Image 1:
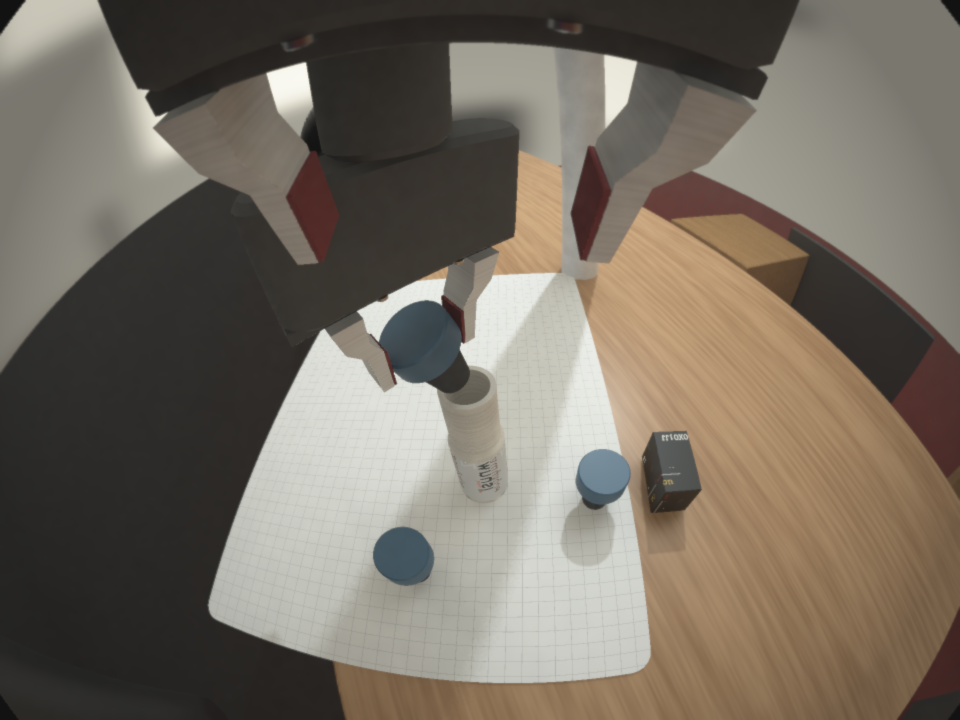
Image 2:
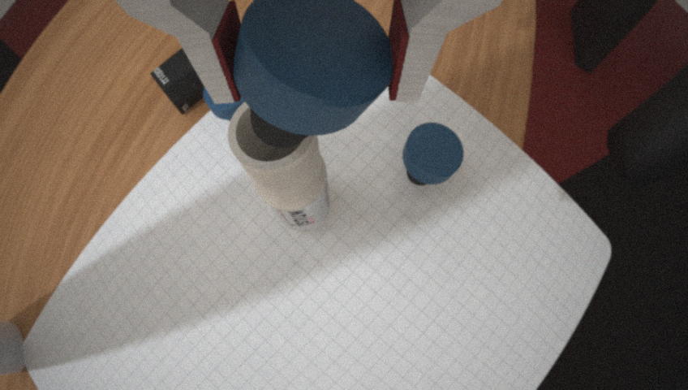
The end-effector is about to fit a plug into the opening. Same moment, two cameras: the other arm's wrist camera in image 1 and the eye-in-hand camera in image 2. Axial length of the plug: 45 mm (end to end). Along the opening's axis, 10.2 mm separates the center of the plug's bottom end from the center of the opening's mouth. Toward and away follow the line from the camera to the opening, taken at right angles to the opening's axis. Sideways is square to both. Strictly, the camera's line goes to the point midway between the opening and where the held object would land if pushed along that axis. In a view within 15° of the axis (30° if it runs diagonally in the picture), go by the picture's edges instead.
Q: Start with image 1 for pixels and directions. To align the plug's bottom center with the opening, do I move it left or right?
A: Right
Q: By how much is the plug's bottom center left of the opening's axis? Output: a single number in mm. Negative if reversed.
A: 6.3
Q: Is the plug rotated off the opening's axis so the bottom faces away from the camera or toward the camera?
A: Away
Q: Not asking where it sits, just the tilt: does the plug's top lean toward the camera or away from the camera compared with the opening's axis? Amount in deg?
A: 11 deg toward
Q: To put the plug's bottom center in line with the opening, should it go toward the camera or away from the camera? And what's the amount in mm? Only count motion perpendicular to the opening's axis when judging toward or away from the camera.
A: 0.3 mm away
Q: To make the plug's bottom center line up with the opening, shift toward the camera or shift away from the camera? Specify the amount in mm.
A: 0.3 mm away
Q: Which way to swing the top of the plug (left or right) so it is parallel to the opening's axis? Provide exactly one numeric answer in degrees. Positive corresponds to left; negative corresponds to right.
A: -19
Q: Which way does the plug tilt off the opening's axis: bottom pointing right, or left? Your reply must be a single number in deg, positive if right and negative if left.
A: 19
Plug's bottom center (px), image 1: (452, 376)
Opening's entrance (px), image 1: (466, 386)
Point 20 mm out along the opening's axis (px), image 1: (461, 360)
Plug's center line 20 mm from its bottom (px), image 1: (435, 358)
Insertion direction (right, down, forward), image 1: [0.09, 0.72, 0.69]
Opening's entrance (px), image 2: (270, 127)
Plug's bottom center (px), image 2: (280, 120)
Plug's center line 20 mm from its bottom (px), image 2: (295, 89)
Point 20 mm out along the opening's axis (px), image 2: (259, 98)
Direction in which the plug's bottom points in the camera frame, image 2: [-0.39, 0.25, 0.89]
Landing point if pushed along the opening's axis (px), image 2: (284, 134)
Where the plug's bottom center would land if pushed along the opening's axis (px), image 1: (455, 389)
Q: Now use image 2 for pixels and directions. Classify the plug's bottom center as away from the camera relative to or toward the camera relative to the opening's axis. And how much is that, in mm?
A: 4.8 mm toward
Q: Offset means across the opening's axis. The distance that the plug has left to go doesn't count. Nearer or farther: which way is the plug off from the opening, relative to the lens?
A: Nearer
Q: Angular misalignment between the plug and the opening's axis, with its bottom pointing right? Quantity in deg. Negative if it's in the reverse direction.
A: -20
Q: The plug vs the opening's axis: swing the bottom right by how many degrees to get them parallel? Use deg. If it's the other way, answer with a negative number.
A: 20
